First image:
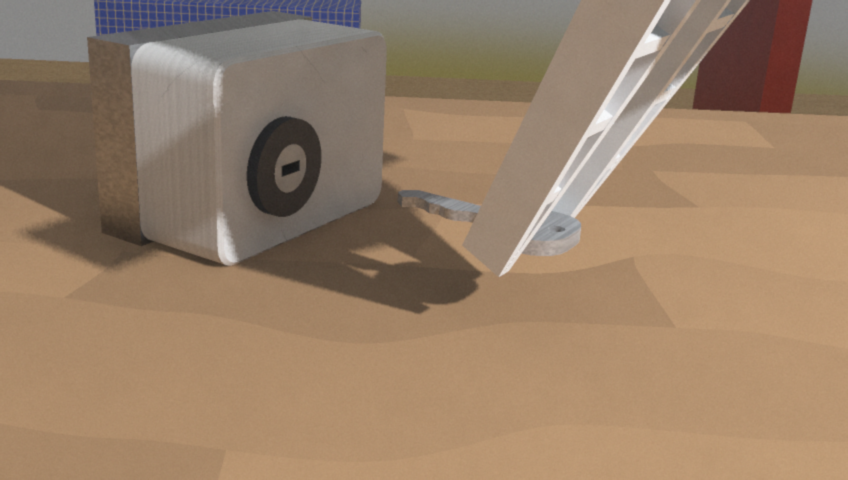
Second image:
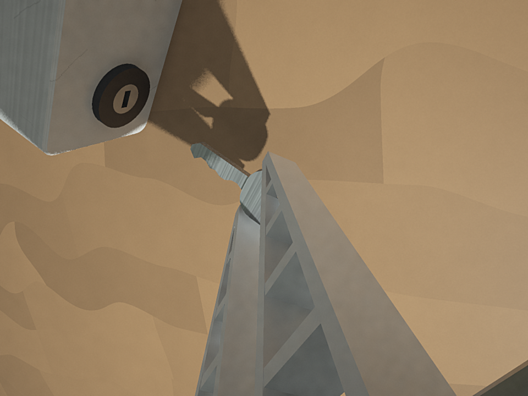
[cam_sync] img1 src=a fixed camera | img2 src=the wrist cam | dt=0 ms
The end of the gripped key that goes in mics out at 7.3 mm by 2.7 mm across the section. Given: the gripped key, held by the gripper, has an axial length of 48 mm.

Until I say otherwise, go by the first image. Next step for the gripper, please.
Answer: It's lined up and straight, so guide it straight in.
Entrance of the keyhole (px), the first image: [290, 168]
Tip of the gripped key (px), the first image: [400, 195]
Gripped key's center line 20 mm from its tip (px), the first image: [468, 213]
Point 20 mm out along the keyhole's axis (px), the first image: [350, 183]
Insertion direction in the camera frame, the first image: [-0.84, -0.23, 0.48]
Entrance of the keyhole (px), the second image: [126, 99]
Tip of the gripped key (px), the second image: [193, 145]
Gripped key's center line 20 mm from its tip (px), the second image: [233, 174]
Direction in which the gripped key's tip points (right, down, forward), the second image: [-0.81, -0.57, 0.17]
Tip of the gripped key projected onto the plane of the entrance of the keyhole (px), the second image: [125, 99]
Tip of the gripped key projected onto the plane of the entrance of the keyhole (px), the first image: [290, 167]
